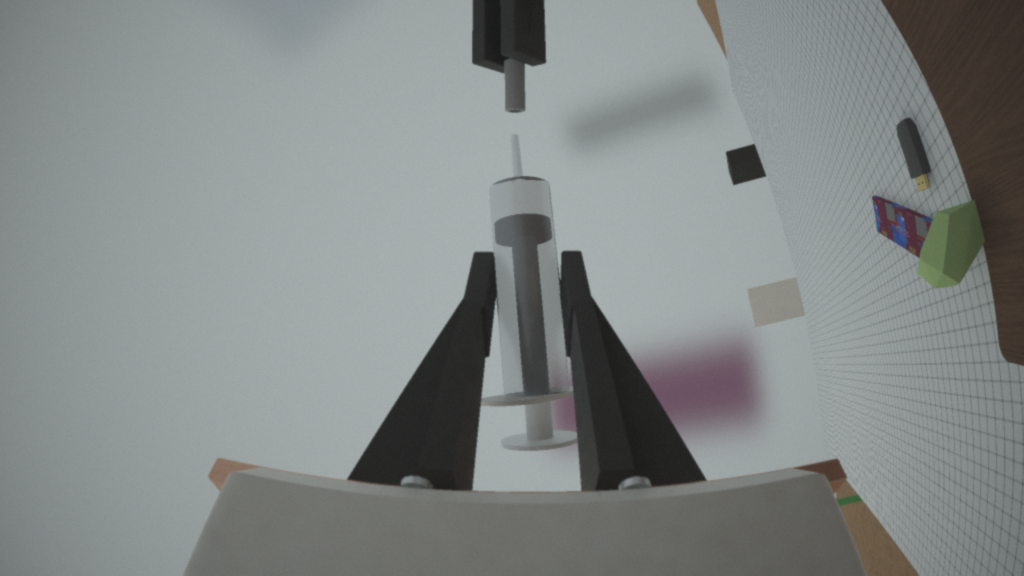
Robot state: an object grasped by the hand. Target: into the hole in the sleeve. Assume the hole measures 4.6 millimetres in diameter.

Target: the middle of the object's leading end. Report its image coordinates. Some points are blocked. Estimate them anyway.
(514, 136)

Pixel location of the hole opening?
(515, 111)

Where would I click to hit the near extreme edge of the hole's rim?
(515, 109)

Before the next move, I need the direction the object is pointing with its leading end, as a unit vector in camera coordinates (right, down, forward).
[-0.08, -0.98, 0.16]

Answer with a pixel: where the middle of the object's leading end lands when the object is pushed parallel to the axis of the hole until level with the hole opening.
(514, 113)

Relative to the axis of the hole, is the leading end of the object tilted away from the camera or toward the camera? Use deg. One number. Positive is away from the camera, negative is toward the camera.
20.0

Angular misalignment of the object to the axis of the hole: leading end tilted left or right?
left

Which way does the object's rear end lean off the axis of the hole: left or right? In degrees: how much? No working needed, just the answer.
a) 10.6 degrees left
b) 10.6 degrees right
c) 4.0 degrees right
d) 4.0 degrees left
c

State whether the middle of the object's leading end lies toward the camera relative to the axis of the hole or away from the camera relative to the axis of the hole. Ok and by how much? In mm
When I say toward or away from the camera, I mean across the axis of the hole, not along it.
away, 3.8 mm

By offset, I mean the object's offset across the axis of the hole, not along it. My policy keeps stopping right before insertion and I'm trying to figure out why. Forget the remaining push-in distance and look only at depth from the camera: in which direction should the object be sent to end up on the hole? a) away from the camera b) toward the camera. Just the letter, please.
b

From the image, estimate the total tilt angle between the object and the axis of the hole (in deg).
20.4 degrees
